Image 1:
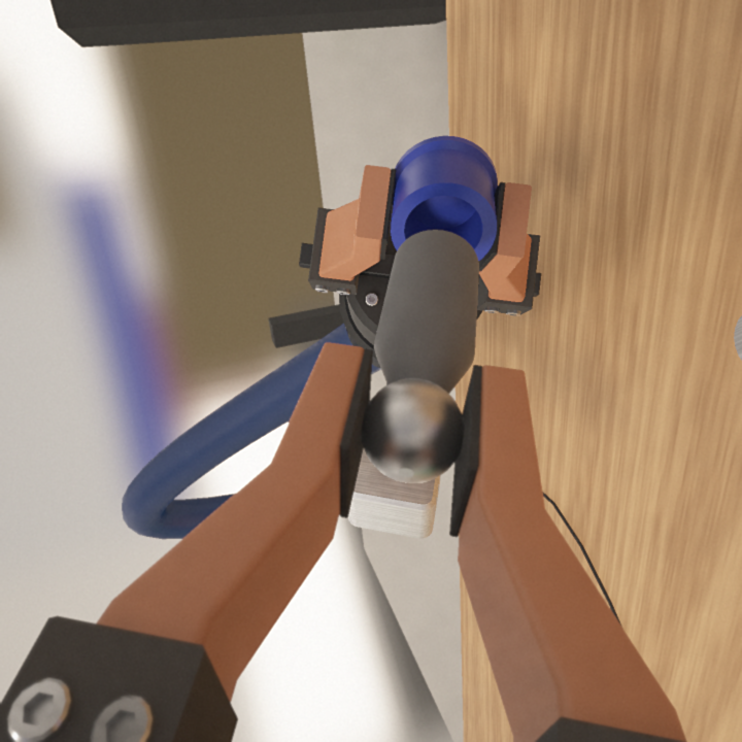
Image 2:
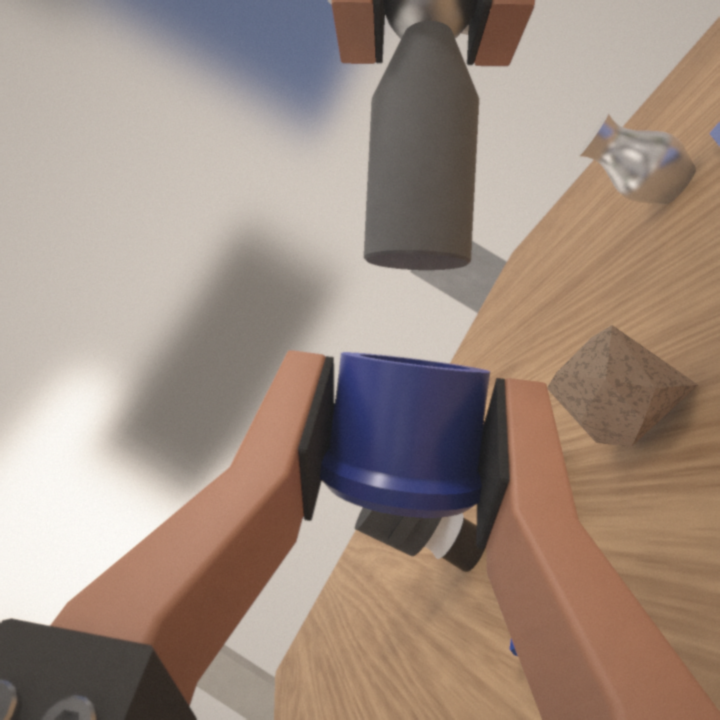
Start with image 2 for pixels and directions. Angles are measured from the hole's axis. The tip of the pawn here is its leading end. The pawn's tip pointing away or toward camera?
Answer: toward
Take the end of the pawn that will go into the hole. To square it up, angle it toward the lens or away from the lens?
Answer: Away from the lens
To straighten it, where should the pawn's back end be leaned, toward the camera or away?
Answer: It should be leaned toward the camera.
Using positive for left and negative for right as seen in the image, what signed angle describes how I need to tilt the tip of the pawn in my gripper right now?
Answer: 4°
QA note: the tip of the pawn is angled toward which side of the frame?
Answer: Right
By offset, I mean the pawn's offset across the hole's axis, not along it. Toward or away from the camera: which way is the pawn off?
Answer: Away from the camera
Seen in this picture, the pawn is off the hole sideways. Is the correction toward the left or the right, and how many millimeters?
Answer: Toward the right, 1.9 mm
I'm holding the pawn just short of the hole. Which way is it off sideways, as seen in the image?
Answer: Left.
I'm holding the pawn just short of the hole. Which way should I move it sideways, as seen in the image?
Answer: Right.
